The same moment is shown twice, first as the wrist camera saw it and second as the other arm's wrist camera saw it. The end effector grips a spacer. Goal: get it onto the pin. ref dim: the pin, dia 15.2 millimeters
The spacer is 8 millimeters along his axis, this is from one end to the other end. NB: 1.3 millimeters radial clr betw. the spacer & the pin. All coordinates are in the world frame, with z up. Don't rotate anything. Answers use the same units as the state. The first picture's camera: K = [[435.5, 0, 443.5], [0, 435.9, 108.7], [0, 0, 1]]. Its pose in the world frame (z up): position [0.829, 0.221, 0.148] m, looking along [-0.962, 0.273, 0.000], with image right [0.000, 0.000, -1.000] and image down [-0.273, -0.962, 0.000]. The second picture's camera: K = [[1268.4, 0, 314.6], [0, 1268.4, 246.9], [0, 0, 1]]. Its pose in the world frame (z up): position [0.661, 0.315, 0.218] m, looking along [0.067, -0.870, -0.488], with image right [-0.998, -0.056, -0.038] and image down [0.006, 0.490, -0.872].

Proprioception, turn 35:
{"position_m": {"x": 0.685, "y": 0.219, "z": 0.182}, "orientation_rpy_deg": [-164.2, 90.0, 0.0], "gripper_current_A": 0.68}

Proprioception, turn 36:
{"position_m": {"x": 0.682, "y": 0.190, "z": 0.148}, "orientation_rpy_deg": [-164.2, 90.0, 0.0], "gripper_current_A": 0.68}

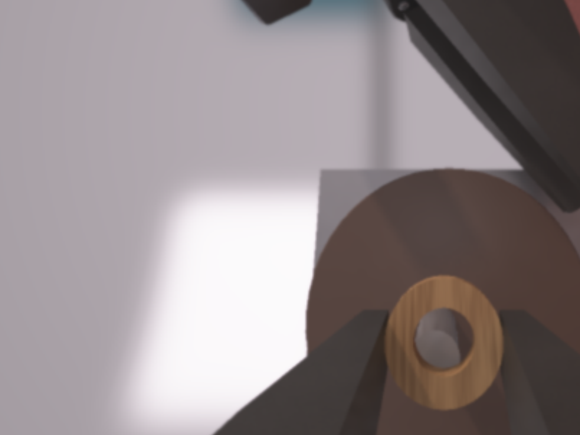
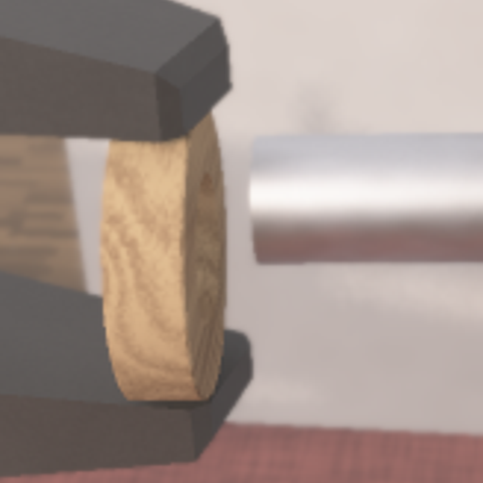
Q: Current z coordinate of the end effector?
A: 0.148
